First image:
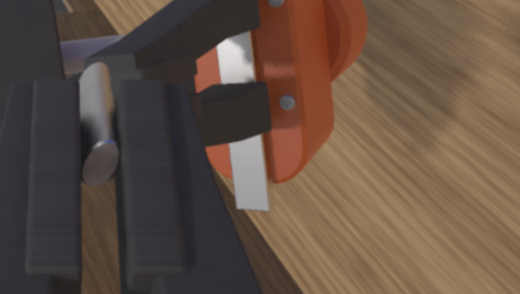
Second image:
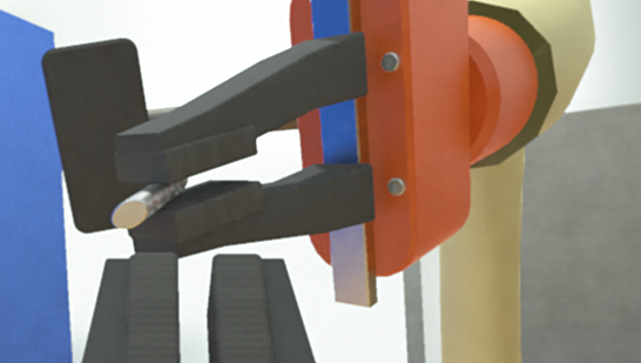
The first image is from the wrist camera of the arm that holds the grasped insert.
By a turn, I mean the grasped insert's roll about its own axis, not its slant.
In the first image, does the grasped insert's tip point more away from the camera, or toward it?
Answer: away

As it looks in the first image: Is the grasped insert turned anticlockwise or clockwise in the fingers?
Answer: clockwise

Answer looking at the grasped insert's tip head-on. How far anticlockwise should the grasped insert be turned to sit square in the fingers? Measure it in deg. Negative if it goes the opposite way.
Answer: -24
